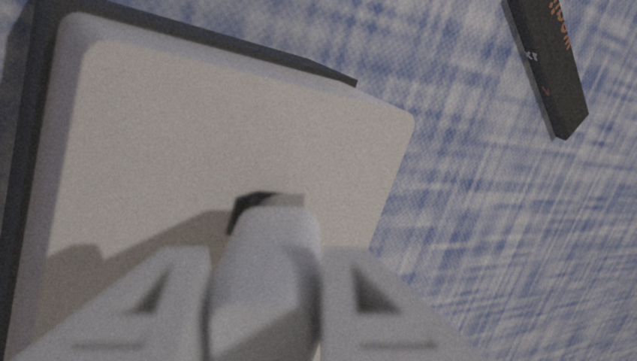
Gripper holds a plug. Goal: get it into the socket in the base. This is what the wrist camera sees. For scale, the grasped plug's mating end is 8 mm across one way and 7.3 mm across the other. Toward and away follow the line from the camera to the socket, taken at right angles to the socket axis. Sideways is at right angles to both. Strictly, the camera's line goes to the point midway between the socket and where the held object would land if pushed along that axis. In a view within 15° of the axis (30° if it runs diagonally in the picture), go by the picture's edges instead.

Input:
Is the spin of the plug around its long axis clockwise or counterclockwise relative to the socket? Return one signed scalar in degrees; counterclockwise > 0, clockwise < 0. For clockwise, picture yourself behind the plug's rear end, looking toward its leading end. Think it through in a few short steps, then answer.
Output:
Across its leading end, its midline runs from [262, 215] to [304, 215]
Matched to the socket, that would run from [263, 209] to [303, 221]
So it's rolled about 17° counterclockwise
Answer: 17

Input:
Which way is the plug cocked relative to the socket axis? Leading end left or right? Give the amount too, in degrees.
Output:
17° right

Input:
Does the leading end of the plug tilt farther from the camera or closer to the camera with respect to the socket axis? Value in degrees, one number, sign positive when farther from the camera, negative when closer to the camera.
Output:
30

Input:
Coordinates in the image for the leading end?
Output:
[283, 215]

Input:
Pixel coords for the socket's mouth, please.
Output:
[254, 216]

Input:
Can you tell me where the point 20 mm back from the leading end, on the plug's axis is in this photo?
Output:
[274, 265]

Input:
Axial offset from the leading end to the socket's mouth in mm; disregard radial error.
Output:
3.4 mm

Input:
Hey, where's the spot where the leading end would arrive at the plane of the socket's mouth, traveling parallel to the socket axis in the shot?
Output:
[274, 206]

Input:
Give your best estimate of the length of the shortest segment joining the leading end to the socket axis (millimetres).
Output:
4.1
